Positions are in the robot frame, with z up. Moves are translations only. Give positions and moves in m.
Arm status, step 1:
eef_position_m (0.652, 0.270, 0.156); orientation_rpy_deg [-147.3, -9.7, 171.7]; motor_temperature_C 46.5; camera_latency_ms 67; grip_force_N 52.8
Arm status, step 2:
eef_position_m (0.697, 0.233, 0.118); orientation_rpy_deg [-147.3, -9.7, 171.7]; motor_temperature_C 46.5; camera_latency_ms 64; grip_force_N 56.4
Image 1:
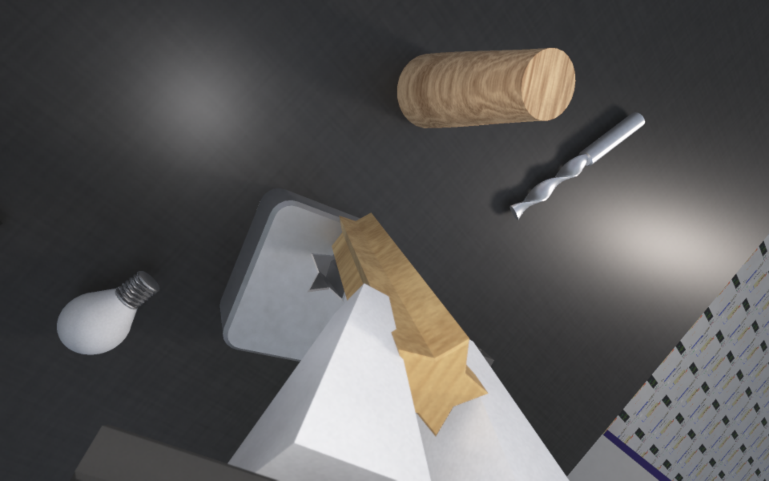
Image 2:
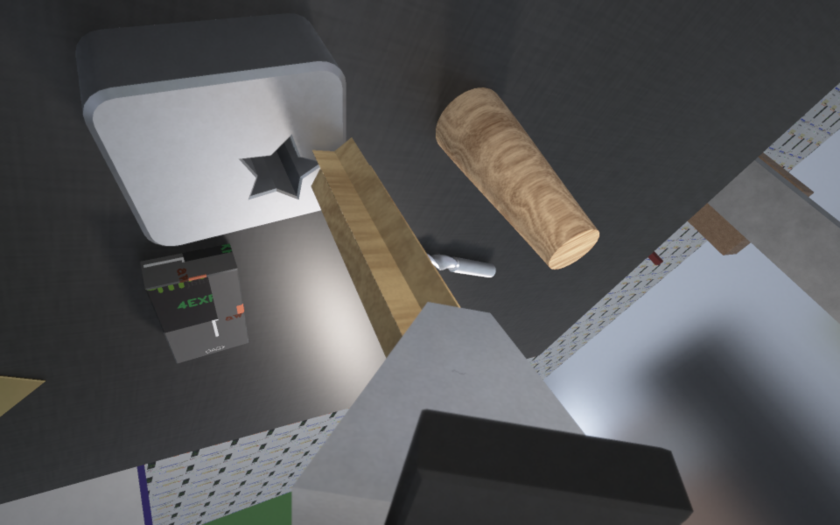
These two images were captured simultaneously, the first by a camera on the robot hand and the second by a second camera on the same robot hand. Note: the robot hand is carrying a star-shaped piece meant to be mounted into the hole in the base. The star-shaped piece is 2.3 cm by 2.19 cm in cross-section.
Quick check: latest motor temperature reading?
46.5 C

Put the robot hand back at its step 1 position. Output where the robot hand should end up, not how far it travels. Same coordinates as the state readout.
(0.652, 0.270, 0.156)

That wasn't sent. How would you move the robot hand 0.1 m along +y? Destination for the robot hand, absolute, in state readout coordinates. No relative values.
(0.697, 0.333, 0.118)
